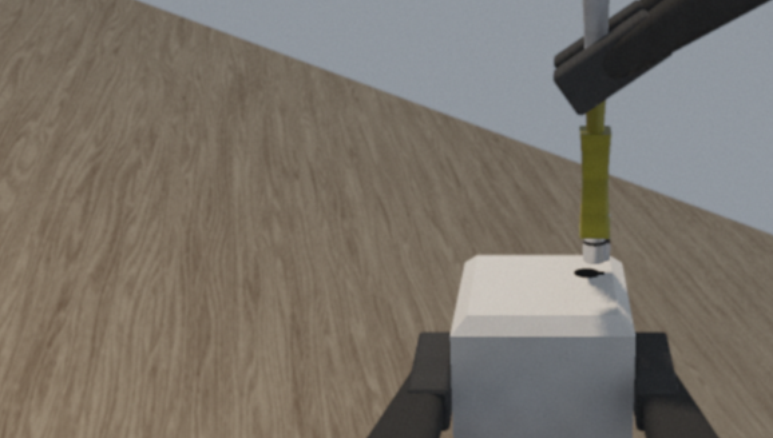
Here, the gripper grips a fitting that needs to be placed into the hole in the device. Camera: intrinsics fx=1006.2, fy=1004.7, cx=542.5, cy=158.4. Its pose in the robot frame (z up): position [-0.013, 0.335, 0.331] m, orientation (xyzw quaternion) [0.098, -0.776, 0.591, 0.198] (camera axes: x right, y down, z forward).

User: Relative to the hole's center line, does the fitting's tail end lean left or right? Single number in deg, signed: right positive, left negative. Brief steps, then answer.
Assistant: Tip at [594, 260]
30 mm back along its center line: [595, 83]
If it were straight, that would be at [597, 83]
The difference has a component of 1.8 px left
At about 6.35 px/mm, that's 1.8 / 6.35 = 0.3 mm
Its tail end leans asin(0.3 / 30) = 1° that way, so its tip points right
=> -1
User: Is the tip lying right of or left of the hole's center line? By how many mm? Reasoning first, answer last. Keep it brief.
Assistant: Tip at [594, 260], hole at [587, 273]
Gap along the axis ≈ 2.3 mm
Pushed straight in, it lands at [594, 273]
Its miss has a component of 7.3 px right
Scale that way ≈ 6.0 px/mm
Offset = 7.3 / 6.0 = 1.2 mm
=> 1.2 mm right
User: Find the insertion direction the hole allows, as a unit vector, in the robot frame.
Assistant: [-0.42, 0.00, -0.91]
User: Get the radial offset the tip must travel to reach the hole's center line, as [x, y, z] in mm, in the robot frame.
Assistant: [1.1, -0.1, -0.5]
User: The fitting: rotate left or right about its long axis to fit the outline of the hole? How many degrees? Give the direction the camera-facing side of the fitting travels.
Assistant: 1 degree right
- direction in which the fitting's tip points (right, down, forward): [0.01, 0.96, 0.28]
